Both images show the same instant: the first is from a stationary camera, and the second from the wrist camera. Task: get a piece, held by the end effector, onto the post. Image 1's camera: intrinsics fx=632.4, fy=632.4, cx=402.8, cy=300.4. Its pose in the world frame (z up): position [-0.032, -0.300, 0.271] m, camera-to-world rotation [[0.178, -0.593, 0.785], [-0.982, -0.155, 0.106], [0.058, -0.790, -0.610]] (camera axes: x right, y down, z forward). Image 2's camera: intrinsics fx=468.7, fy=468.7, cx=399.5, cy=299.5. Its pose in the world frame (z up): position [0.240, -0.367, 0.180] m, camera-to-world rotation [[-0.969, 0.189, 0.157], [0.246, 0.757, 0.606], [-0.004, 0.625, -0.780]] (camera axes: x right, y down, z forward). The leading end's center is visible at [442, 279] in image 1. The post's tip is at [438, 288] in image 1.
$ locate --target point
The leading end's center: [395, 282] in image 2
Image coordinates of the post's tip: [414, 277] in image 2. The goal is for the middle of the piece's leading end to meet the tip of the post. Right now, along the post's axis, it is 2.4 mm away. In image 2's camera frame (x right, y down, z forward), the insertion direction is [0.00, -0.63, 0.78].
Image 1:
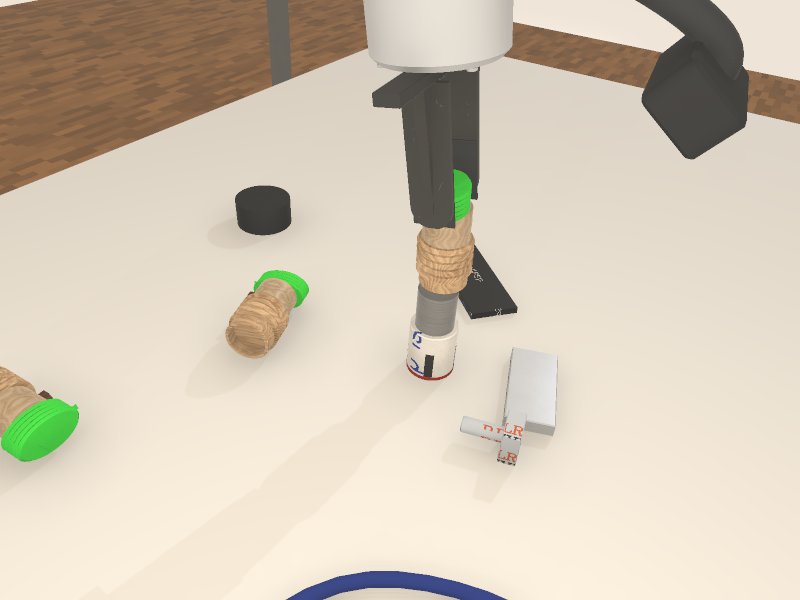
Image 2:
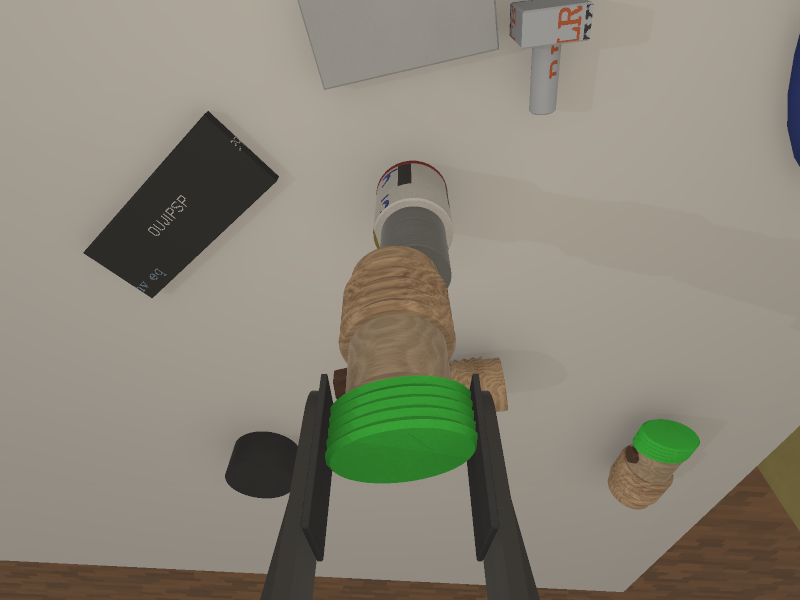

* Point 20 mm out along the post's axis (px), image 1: [442, 259]
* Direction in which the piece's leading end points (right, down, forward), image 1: [-0.02, 0.78, 0.63]
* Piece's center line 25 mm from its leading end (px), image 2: [397, 338]
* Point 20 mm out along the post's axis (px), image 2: [416, 318]
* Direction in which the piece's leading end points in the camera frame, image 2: [-0.03, -0.64, 0.76]
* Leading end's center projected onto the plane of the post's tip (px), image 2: [395, 277]
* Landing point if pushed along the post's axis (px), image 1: [442, 283]
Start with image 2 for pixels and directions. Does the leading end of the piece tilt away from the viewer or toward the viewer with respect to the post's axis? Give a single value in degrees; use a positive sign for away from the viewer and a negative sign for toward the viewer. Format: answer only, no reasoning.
-1
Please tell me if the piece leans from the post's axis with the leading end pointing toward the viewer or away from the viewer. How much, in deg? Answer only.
1° toward
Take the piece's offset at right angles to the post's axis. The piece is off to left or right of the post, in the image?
Left
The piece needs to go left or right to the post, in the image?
Right
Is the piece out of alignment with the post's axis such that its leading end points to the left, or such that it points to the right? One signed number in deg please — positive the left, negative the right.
2
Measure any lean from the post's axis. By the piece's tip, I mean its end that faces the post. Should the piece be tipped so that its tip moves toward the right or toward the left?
Its tip should move toward the right.
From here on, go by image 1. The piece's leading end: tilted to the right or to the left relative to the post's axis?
Right
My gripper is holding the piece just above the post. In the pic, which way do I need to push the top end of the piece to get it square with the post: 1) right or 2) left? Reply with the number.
1
